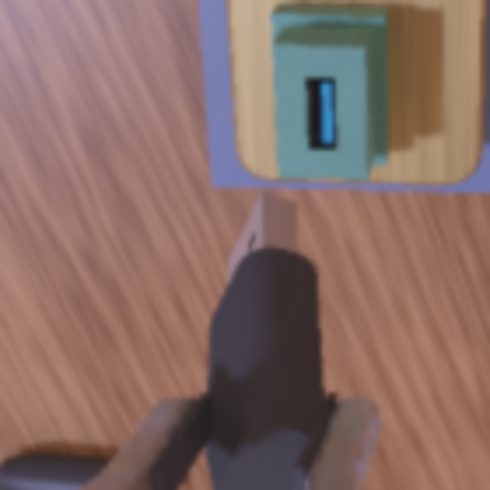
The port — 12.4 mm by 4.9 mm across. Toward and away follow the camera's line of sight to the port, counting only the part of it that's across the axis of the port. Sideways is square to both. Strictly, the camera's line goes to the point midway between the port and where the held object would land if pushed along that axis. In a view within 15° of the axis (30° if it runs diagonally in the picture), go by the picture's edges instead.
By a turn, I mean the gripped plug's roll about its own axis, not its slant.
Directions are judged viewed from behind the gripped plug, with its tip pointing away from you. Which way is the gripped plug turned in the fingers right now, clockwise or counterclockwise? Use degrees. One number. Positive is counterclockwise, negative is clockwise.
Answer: -29
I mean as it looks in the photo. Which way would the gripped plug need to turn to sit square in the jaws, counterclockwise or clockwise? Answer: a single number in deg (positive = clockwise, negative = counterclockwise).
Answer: -29
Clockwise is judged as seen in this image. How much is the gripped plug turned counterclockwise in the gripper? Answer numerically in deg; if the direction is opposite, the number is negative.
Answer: -29
